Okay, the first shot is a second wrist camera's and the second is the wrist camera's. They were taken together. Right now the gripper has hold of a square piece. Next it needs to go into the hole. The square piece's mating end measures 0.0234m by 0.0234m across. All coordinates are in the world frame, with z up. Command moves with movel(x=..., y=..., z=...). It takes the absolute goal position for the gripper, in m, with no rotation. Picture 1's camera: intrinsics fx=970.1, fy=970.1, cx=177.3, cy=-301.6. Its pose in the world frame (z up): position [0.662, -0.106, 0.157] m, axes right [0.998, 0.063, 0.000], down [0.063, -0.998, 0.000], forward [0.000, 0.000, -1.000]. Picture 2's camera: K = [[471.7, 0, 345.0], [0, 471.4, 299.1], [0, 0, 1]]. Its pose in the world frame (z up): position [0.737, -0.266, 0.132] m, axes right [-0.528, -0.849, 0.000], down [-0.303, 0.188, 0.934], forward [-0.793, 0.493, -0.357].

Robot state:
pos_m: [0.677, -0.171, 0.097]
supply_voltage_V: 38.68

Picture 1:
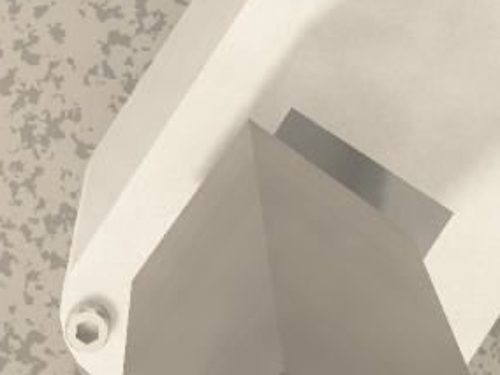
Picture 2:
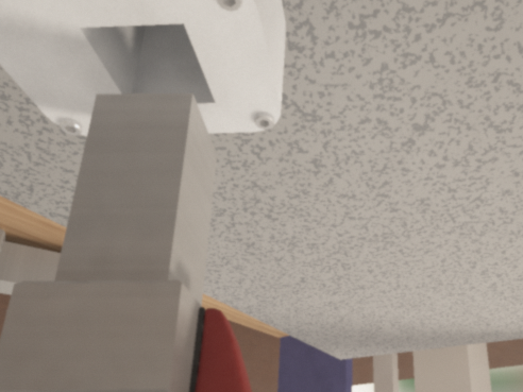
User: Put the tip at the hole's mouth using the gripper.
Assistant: movel(x=0.685, y=-0.175, z=0.086)
